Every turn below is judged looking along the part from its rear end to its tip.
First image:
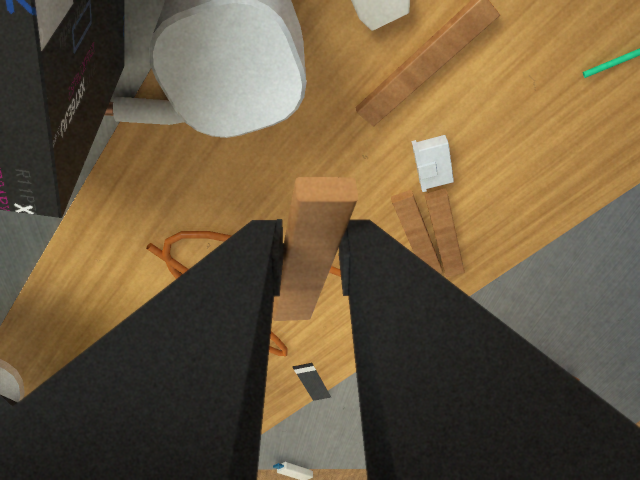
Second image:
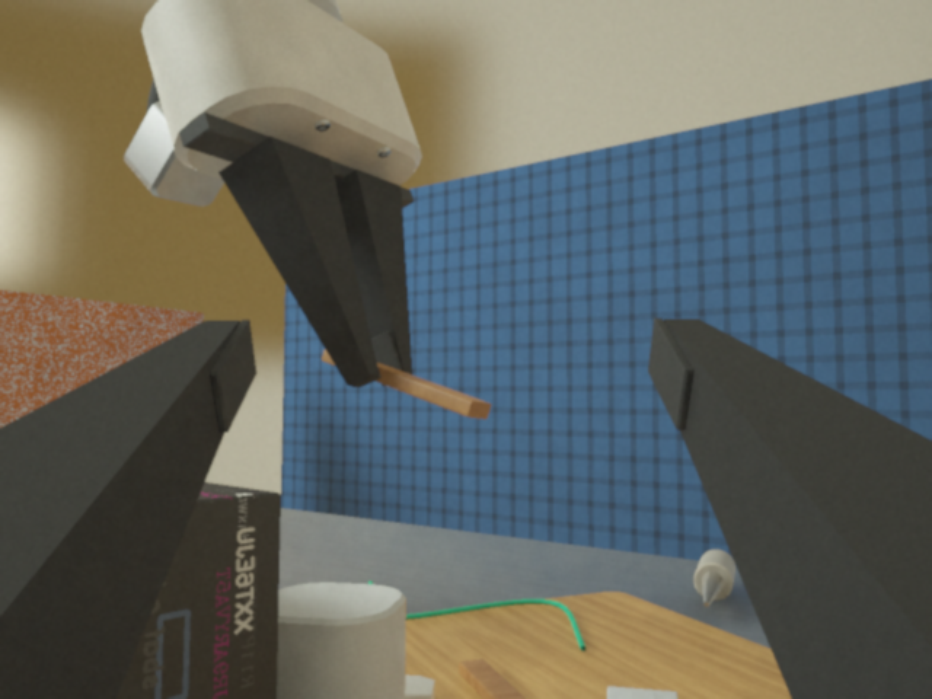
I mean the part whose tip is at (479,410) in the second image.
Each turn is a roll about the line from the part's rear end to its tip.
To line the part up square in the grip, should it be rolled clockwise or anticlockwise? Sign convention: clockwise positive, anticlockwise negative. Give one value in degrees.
5
